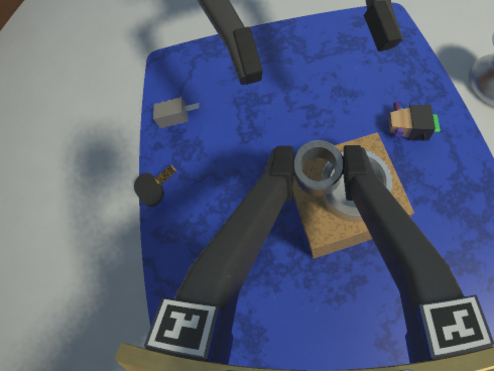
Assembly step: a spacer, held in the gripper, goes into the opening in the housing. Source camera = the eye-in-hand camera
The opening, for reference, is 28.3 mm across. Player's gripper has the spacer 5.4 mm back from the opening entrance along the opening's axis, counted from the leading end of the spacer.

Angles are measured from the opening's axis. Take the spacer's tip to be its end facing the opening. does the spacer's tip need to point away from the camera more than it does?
no
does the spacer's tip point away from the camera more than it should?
yes
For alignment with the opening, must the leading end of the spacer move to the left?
No
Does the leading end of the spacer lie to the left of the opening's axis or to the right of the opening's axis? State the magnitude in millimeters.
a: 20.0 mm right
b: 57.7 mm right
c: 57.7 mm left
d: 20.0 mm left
d
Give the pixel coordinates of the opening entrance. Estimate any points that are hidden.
[357, 180]
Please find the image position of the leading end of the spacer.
[318, 173]
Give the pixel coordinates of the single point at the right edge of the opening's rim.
[384, 183]
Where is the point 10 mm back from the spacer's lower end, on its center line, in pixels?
[318, 167]
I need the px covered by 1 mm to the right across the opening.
1.9
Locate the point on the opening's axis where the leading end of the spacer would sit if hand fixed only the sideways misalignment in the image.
[358, 176]
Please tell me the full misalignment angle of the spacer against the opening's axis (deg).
7.1
